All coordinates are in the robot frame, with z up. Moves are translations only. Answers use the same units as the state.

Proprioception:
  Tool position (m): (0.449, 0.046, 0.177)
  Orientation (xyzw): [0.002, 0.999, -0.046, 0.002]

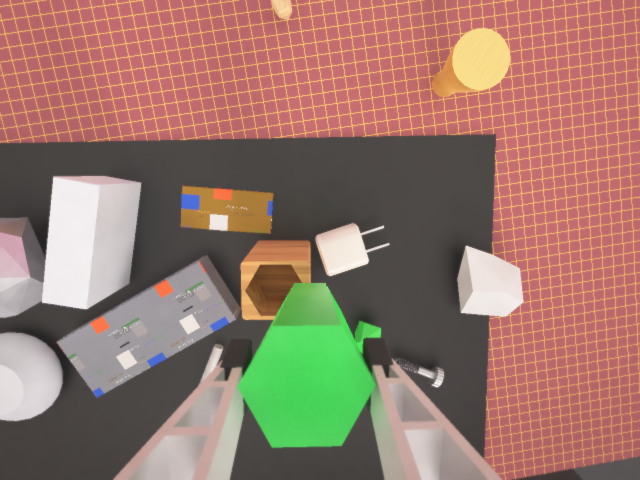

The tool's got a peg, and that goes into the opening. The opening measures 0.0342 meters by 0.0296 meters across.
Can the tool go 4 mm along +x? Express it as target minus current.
(0.004, 0.000, 0.000)
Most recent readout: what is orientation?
[0.002, 0.999, -0.046, 0.002]
